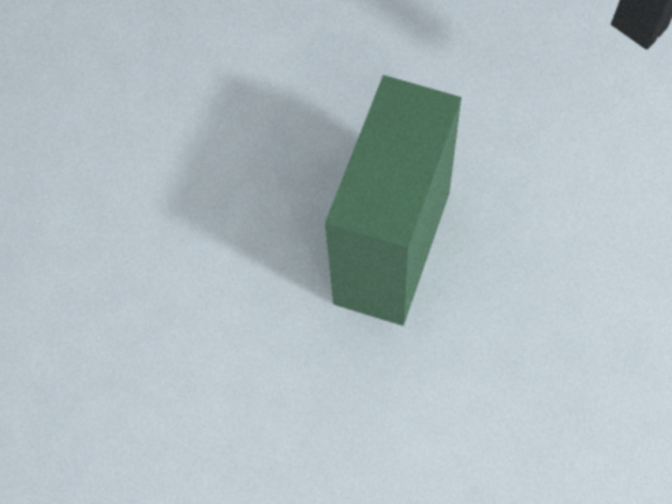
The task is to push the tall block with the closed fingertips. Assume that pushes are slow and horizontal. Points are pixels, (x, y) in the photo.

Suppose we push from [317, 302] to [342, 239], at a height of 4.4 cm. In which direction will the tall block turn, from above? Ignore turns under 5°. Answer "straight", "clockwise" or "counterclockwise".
clockwise
